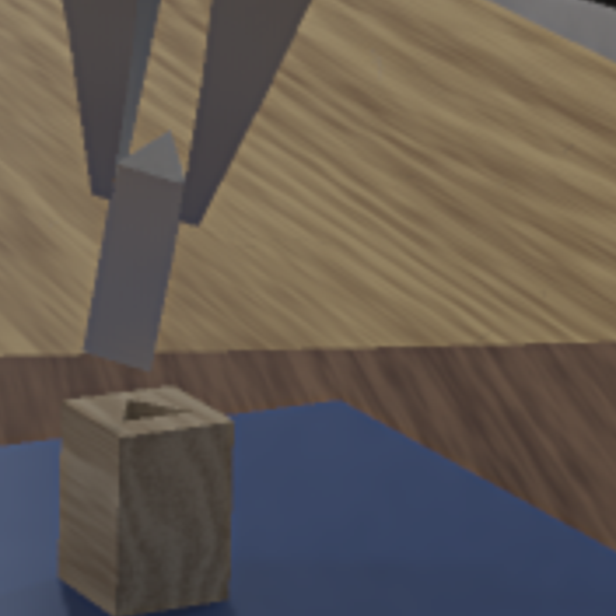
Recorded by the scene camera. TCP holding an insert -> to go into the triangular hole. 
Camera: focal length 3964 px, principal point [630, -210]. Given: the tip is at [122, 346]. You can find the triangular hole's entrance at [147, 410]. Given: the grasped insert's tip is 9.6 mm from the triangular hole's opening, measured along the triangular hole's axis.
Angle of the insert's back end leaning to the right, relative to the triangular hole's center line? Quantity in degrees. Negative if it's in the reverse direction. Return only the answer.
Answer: 6

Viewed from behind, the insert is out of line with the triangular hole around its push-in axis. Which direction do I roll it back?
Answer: Counterclockwise

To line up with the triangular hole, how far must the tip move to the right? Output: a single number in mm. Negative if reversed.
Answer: 3.6

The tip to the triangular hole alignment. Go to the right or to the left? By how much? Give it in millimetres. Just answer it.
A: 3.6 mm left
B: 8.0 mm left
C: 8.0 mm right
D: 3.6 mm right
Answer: D

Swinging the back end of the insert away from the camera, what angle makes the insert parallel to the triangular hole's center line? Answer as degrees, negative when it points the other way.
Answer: 34

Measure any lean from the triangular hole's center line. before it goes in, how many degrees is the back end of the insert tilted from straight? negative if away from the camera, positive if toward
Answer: +34°
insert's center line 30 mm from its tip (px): [150, 201]
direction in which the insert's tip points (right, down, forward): [-0.20, 0.73, 0.65]
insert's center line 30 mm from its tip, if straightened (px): [127, 133]
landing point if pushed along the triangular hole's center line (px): [121, 414]
